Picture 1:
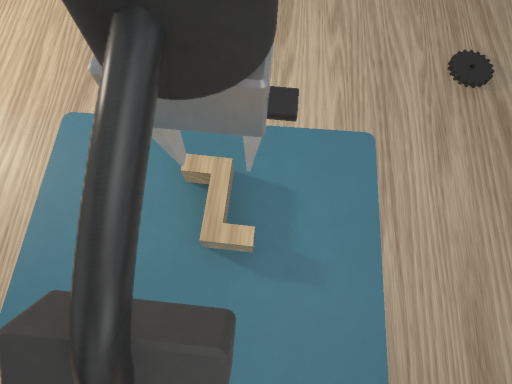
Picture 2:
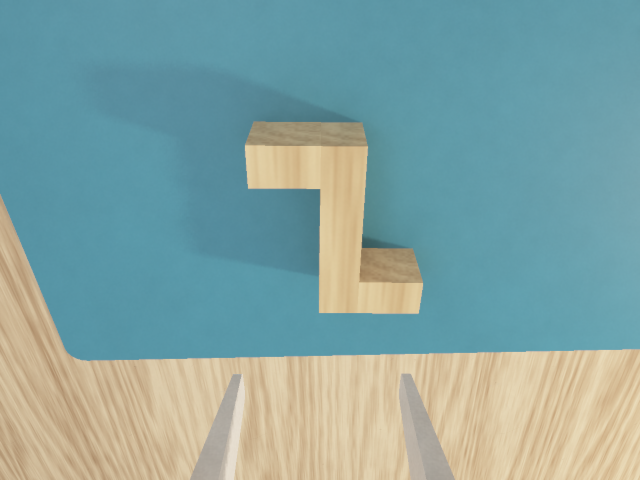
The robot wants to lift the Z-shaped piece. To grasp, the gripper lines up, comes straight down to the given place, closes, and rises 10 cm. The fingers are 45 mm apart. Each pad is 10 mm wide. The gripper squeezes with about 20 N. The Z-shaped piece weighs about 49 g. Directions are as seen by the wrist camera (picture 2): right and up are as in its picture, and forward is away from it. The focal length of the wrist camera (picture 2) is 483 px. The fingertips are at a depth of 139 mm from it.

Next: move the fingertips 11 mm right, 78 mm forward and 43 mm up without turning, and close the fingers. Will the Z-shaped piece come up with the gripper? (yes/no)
yes

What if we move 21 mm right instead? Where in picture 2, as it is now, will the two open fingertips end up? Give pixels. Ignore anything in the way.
(317, 384) and (473, 384)

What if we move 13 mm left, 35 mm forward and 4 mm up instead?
(222, 344) and (346, 344)
